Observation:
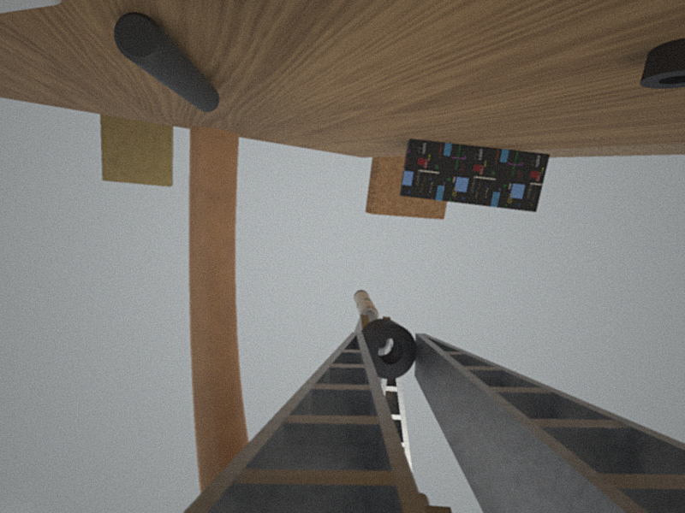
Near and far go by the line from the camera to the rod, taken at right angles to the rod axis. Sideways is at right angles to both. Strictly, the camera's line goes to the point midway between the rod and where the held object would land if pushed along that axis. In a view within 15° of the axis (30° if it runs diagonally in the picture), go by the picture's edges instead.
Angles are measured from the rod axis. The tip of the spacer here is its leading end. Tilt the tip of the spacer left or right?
Right
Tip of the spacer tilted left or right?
Left
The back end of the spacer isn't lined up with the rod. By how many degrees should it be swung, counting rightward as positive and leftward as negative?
-10°
